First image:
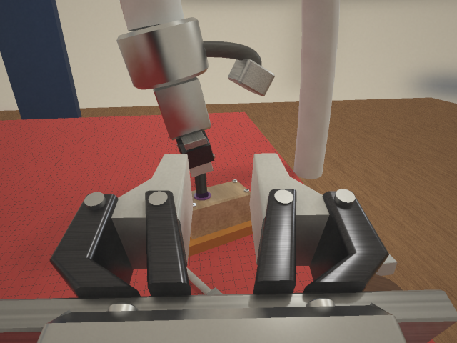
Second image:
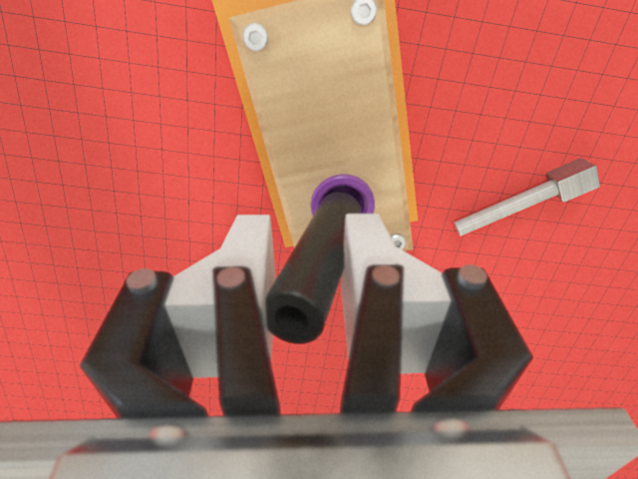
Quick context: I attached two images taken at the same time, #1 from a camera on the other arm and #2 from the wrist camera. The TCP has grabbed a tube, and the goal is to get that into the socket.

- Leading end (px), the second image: [340, 212]
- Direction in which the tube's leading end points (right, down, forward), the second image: [0.23, -0.46, 0.85]
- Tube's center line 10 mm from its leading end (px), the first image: [200, 183]
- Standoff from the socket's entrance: 0.26 cm
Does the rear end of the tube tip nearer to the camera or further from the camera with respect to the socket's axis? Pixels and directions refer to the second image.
Nearer
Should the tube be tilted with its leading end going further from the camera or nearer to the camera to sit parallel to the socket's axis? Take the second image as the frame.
Nearer
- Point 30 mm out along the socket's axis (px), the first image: [201, 169]
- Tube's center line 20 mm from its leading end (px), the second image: [325, 245]
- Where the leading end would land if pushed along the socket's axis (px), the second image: [339, 208]
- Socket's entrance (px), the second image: [343, 207]
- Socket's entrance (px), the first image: [202, 194]
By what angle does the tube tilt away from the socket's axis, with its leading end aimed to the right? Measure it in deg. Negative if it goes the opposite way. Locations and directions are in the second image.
+15
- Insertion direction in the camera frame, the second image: [-0.03, -0.48, 0.87]
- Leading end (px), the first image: [201, 192]
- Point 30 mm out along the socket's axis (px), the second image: [353, 261]
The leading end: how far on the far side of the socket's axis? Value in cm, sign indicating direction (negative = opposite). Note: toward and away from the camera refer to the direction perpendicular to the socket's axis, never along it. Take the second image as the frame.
+0.03
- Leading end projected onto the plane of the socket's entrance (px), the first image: [201, 194]
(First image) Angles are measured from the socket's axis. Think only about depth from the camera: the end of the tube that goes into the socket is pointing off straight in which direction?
Toward the camera
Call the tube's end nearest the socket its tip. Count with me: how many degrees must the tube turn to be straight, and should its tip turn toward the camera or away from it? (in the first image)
15 degrees, away from the camera.
